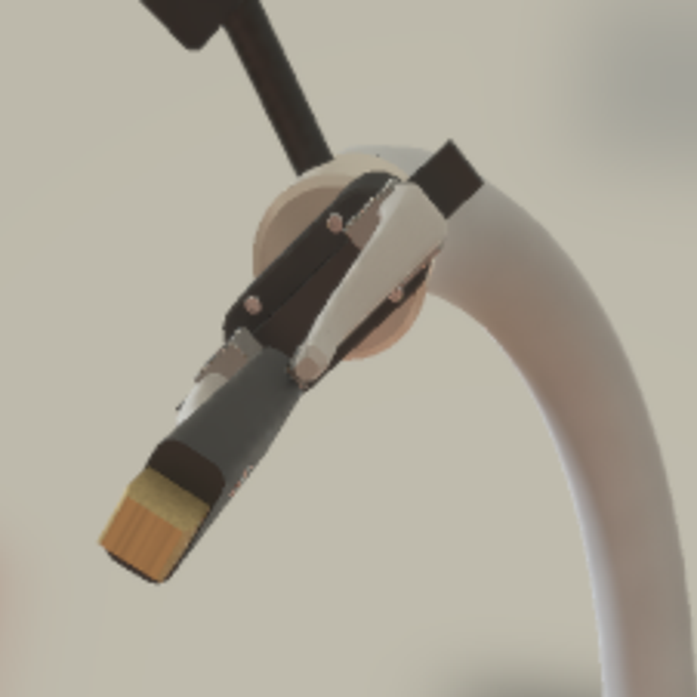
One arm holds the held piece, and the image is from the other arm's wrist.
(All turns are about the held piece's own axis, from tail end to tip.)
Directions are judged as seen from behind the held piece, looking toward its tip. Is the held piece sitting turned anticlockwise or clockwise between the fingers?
clockwise
